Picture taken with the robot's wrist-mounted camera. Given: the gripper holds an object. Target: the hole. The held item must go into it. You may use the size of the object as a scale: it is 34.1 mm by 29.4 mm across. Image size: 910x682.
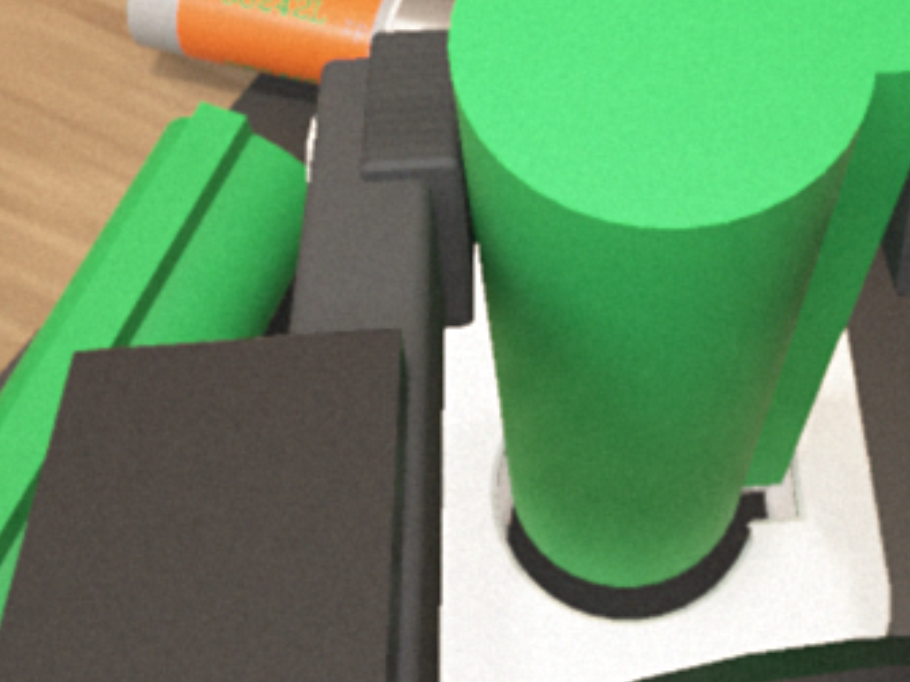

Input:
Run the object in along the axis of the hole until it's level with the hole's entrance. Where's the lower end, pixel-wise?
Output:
(625, 471)
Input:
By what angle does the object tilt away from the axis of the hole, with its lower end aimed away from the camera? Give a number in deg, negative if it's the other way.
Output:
0
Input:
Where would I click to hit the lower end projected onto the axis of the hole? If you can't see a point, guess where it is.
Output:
(628, 480)
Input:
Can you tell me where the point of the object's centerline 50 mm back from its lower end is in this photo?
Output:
(640, 308)
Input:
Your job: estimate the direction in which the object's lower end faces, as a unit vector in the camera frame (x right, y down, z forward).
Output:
[-0.06, 0.52, 0.85]
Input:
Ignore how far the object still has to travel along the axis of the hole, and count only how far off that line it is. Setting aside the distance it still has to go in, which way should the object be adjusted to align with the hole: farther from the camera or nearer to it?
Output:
Nearer
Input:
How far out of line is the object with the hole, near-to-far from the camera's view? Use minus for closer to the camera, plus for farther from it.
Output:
+2 mm
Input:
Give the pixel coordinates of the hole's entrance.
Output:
(627, 484)
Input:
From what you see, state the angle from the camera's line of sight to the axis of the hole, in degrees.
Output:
17 deg
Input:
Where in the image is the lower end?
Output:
(626, 467)
